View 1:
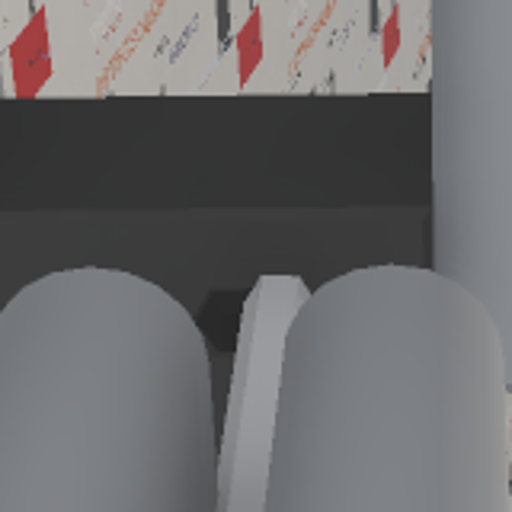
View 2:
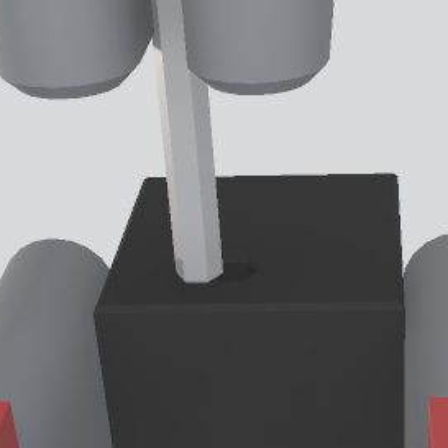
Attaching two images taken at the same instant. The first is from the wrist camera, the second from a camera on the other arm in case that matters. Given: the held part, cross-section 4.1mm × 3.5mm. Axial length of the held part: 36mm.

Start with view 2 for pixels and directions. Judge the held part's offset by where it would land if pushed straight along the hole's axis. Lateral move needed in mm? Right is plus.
2.8 mm
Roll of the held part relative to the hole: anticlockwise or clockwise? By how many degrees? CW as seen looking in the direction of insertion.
2 degrees clockwise
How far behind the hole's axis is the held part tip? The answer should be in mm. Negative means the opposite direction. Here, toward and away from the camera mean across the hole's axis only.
-1.1
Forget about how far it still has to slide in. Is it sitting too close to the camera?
Yes
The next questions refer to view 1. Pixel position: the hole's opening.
[235, 323]
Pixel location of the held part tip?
[281, 302]
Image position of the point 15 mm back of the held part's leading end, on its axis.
[262, 441]
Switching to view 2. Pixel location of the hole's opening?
[232, 269]
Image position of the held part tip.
[199, 274]
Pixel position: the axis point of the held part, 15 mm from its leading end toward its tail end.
[184, 106]
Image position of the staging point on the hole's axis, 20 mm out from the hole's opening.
[214, 41]
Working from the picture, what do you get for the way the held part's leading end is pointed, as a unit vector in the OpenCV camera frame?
[0.03, 0.84, 0.54]
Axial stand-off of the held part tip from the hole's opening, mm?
0.3 mm
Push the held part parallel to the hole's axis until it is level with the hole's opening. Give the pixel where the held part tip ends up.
[200, 277]
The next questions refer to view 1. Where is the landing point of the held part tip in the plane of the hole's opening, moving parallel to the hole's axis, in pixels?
[281, 300]
